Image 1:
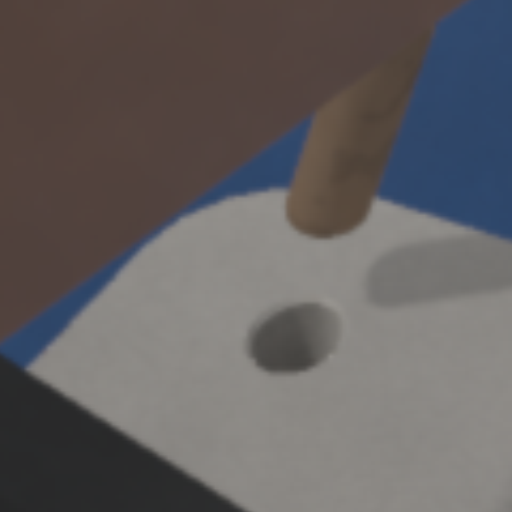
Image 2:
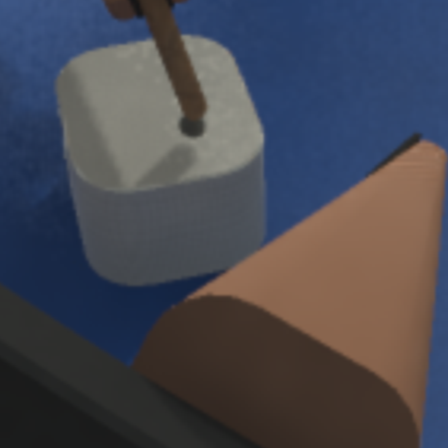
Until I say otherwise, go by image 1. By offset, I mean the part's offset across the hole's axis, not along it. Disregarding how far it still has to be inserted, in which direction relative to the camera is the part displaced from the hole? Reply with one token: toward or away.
away
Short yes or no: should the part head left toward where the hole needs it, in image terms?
Yes
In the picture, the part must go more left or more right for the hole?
More left
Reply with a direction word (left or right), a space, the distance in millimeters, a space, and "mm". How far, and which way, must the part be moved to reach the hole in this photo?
left 2 mm
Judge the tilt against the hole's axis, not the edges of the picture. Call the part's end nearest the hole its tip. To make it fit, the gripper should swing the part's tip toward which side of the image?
Right
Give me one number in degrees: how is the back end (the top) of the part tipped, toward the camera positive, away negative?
+6°
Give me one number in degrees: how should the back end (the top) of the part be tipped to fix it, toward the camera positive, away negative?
-6°
